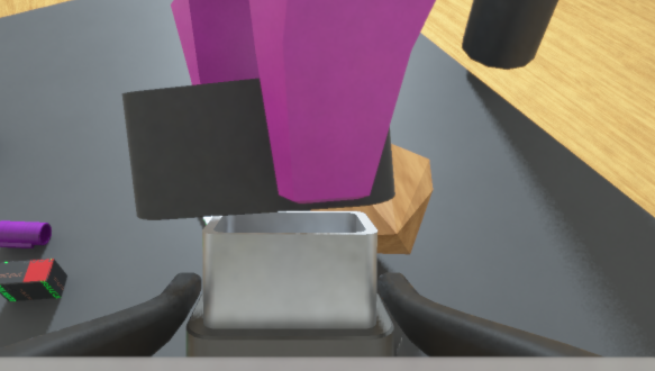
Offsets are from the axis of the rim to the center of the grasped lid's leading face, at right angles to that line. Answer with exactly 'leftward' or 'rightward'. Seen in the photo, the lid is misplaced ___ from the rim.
leftward
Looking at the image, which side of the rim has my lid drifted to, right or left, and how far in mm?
Left, 4.2 mm
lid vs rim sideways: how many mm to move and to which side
4.2 mm, right
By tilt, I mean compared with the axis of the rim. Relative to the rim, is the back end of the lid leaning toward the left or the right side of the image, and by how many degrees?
Toward the left side, 6 degrees
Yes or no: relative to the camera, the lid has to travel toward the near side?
No
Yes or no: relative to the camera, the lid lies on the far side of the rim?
No
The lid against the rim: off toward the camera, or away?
toward the camera
